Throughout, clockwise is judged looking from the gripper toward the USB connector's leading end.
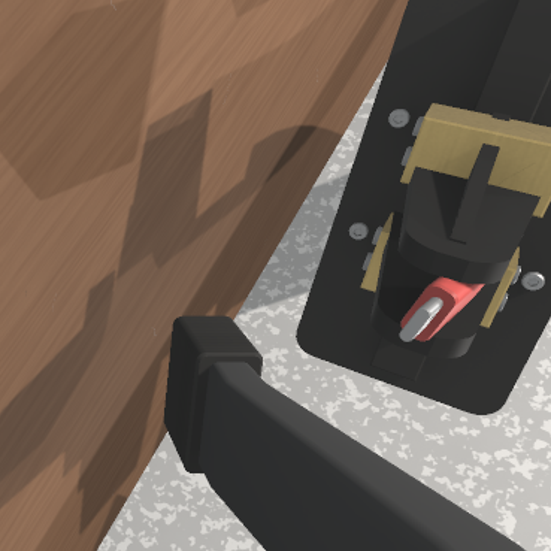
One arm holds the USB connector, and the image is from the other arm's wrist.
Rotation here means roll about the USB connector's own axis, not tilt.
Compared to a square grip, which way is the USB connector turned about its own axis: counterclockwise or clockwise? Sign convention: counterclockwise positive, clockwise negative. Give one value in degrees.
12
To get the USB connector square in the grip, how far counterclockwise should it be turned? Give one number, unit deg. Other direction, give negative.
-12
